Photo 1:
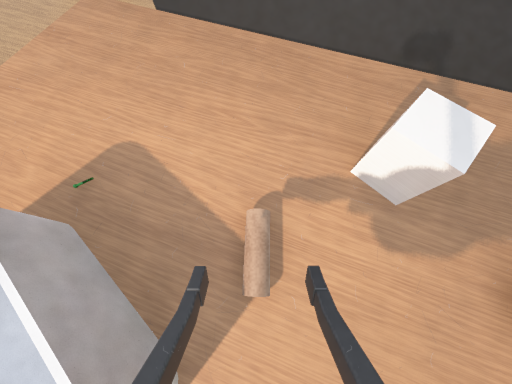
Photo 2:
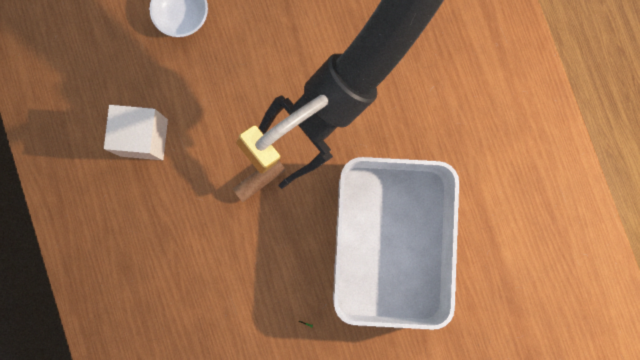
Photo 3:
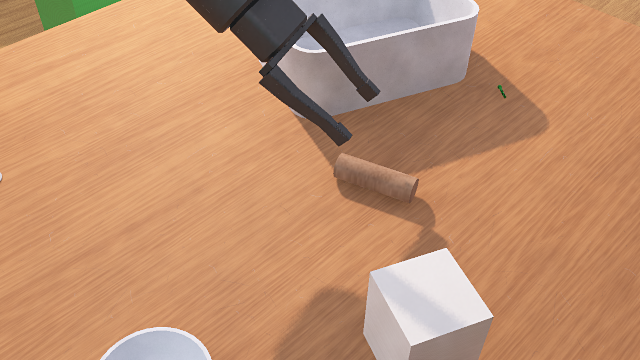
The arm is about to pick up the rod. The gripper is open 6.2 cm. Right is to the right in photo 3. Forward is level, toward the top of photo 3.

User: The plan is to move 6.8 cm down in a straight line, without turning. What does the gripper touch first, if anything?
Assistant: Nothing
